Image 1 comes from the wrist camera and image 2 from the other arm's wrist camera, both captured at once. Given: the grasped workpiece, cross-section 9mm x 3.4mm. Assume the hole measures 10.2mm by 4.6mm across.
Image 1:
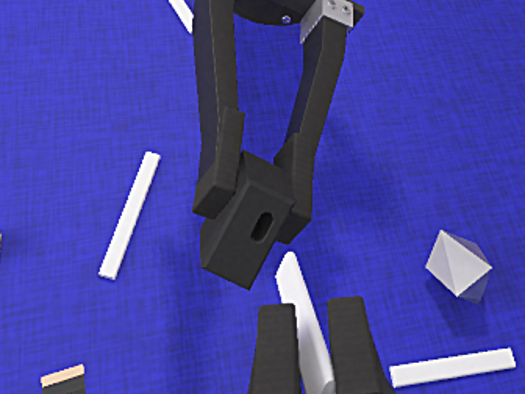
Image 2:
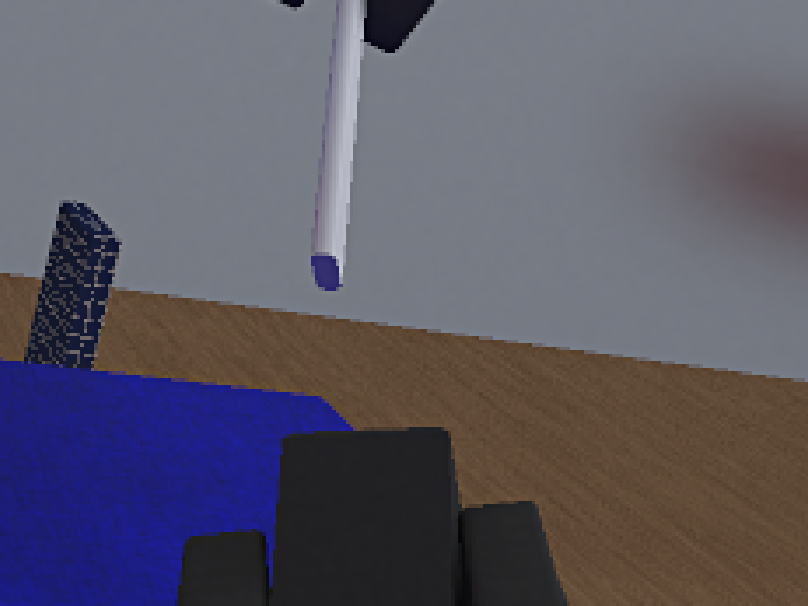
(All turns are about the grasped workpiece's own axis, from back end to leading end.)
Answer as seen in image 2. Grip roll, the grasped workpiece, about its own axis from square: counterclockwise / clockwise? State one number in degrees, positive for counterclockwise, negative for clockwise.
32

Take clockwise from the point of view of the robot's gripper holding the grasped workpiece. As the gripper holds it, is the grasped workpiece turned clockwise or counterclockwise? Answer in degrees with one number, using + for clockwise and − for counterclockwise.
32

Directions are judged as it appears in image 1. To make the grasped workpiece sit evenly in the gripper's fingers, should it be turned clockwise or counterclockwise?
Counterclockwise
